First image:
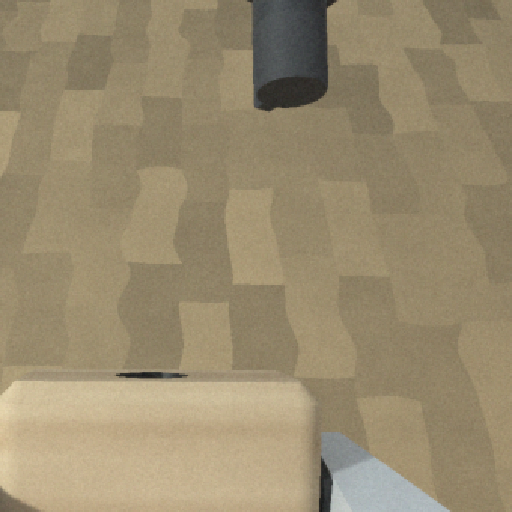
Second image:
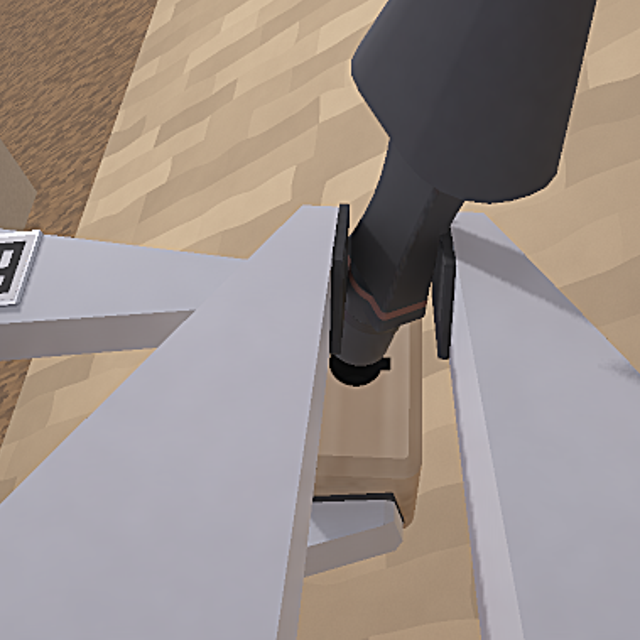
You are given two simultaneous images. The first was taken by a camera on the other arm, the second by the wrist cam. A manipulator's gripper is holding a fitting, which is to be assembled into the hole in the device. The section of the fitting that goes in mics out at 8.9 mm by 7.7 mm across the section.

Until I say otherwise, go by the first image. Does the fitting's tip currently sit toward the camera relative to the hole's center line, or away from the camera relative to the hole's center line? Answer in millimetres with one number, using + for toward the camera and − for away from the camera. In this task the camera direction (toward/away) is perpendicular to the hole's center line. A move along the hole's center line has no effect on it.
-2
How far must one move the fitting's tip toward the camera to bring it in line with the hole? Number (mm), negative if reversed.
+2
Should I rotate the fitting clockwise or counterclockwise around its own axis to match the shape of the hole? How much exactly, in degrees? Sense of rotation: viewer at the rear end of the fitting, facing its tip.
clockwise, 30°
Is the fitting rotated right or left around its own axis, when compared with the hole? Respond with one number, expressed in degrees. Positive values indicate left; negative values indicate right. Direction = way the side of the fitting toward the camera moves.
-30
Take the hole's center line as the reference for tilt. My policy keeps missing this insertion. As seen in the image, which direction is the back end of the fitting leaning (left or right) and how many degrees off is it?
Left, 2 degrees
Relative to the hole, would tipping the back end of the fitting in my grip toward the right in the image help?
Yes
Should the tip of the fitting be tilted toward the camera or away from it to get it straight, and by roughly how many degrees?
Away from the camera, 12°
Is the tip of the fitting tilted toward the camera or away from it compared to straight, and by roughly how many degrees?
Toward the camera, 12°
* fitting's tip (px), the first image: (291, 92)
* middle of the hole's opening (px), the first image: (151, 375)
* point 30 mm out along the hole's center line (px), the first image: (154, 90)
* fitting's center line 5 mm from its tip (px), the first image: (290, 47)
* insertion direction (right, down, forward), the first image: [-0.01, 0.99, 0.12]
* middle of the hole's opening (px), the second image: (355, 362)
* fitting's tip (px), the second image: (356, 338)
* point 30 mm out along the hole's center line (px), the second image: (358, 240)
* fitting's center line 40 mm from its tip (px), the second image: (459, 95)
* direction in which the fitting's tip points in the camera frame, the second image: [-0.23, 0.64, 0.73]
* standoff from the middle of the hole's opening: 30 mm
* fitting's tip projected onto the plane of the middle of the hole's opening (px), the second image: (353, 452)
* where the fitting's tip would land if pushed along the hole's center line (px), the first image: (283, 376)
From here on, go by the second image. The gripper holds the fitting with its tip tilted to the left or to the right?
The tip is tilted to the left.
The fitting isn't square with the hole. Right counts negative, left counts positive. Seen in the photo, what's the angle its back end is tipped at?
-12°
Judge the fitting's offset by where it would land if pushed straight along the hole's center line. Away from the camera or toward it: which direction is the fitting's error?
Toward the camera.
